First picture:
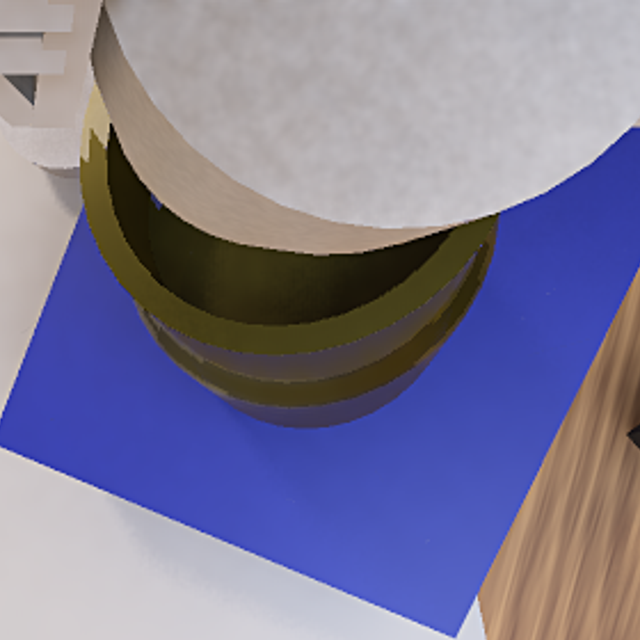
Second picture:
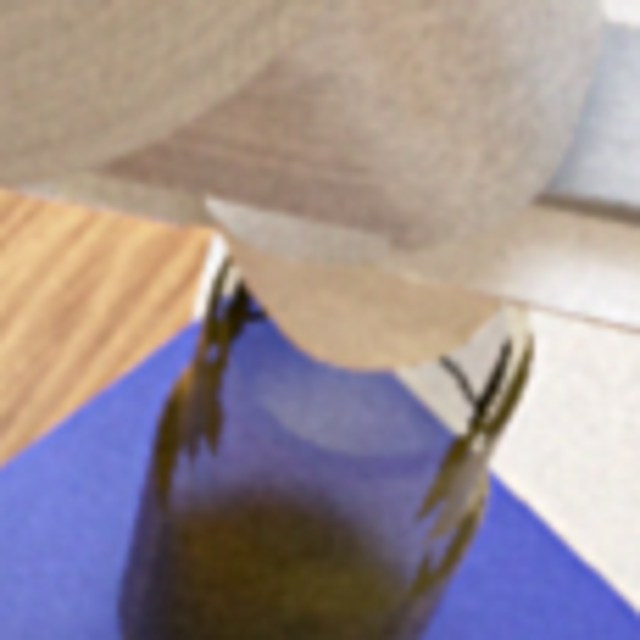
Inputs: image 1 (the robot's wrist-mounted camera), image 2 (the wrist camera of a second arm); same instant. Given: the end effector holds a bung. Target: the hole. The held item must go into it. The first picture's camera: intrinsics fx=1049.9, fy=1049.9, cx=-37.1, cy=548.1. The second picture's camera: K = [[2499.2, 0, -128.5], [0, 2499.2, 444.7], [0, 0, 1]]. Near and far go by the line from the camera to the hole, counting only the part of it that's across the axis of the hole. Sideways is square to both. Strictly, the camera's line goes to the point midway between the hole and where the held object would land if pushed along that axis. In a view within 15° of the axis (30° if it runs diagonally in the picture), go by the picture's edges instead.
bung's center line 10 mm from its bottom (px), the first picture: (322,14)
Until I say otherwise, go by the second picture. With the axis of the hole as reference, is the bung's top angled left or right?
left
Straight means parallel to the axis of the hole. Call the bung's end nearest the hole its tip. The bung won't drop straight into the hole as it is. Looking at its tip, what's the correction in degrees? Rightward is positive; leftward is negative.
-19°
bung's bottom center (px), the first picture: (279,70)
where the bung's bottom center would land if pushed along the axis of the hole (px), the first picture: (288,129)
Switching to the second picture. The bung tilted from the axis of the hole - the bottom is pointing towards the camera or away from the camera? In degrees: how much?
towards, 2°
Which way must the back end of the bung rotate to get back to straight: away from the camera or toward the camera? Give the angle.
Toward the camera, 2°
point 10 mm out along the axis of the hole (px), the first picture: (282,103)
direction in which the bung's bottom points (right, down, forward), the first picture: [0.00, -0.07, 1.00]
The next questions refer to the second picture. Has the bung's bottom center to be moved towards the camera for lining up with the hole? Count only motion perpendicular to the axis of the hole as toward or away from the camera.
no
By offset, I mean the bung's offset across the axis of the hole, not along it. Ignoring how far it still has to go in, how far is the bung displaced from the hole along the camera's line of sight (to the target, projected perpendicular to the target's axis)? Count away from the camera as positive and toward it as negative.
-1.0 mm
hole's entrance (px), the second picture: (368,330)
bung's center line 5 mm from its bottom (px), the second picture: (382,246)
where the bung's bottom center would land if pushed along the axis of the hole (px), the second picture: (365,336)
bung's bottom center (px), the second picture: (388,273)
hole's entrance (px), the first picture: (287,140)
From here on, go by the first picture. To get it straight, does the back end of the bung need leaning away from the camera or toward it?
Away from the camera
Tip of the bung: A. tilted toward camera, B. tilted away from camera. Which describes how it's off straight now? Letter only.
B
